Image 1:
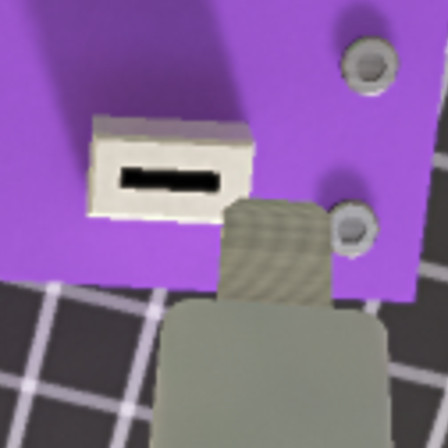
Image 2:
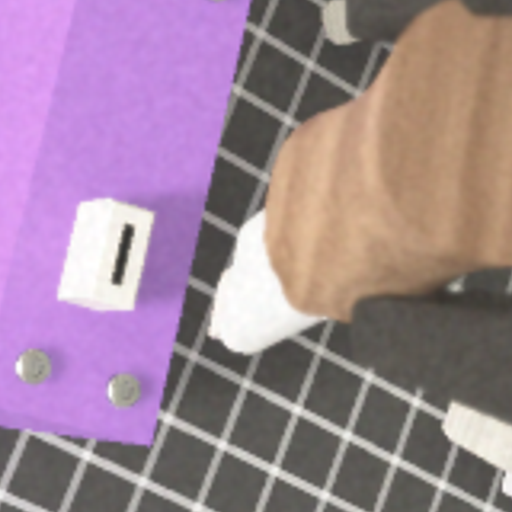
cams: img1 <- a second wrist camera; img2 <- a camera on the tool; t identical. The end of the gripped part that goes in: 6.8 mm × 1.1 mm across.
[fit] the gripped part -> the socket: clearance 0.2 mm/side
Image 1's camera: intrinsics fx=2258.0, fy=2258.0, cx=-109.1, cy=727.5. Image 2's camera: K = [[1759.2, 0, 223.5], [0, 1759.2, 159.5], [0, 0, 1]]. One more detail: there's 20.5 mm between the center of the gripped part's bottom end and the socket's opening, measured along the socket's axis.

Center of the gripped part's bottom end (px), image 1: (277,204)
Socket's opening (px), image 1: (169,180)
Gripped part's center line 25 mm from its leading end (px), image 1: (270,425)
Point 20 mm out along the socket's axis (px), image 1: (178,235)
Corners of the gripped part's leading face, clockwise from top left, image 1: (240,196), (314,201), (313,212), (239,207)
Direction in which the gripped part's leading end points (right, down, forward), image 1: [0.14, -0.66, 0.74]
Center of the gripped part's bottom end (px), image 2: (217,308)
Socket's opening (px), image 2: (123,254)
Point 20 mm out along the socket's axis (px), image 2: (208,247)
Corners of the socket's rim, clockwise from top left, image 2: (124,222), (135,225), (121,286), (109,283)
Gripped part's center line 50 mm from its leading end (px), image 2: (356,220)
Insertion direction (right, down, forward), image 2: [-0.49, 0.08, 0.87]
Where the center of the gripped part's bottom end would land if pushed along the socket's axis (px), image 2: (129,310)
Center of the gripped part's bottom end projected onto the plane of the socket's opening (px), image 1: (256,150)

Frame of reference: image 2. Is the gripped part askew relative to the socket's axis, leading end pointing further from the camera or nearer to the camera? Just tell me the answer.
Further

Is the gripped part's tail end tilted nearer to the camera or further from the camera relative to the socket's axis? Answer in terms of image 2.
Nearer

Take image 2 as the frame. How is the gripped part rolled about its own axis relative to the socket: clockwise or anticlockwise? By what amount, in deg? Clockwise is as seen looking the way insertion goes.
0°

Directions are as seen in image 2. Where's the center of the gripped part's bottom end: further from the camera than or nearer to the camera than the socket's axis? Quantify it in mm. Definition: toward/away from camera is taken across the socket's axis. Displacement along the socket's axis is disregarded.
0 mm

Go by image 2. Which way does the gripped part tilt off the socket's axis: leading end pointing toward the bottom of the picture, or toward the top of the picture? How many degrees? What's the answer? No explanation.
Down, 8°

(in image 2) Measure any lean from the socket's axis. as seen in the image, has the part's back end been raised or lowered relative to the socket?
it's been raised.

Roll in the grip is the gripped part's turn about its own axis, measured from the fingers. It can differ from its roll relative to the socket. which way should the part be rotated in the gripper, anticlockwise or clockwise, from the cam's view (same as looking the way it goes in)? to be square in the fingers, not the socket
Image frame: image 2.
anticlockwise

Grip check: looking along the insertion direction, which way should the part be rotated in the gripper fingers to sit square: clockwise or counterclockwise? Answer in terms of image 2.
Counterclockwise

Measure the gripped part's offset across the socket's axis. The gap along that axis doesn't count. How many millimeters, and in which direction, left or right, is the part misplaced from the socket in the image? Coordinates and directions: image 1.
6 mm, right

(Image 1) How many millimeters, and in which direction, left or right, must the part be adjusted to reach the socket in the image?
6 mm, left
